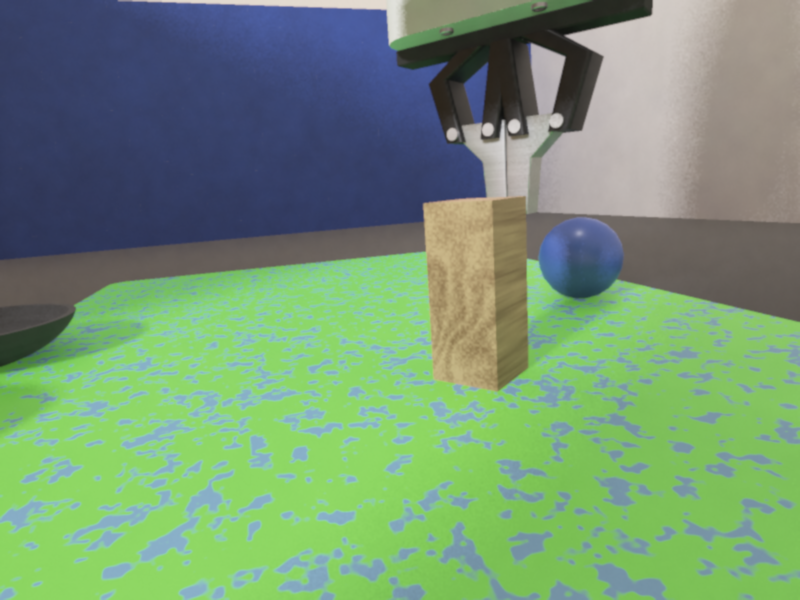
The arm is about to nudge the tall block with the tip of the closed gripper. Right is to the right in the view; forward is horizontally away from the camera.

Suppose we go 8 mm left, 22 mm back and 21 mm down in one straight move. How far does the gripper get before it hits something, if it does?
About 17 mm
